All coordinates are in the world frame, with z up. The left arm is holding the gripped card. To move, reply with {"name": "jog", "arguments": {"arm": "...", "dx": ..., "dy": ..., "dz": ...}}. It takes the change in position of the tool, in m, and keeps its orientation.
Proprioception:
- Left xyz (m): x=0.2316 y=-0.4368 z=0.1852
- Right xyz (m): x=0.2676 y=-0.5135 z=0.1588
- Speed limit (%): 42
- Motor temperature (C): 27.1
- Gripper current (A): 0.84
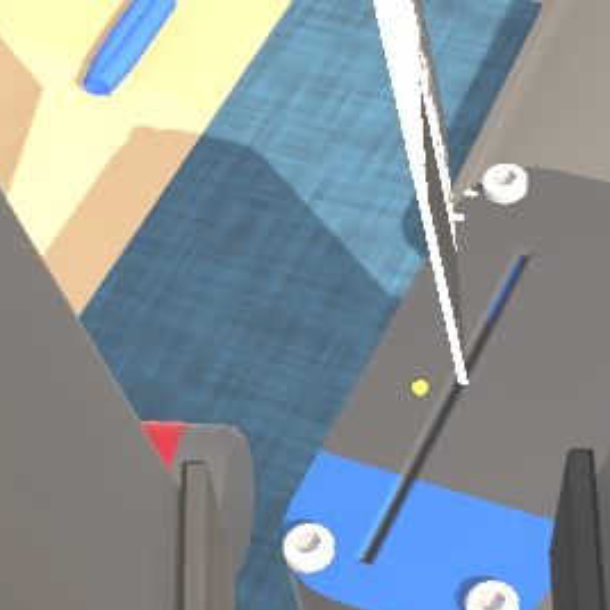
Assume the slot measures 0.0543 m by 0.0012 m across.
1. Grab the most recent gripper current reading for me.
0.84 A
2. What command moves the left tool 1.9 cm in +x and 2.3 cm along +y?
{"name": "jog", "arguments": {"arm": "left", "dx": 0.0190, "dy": 0.0230, "dz": 0.0000}}
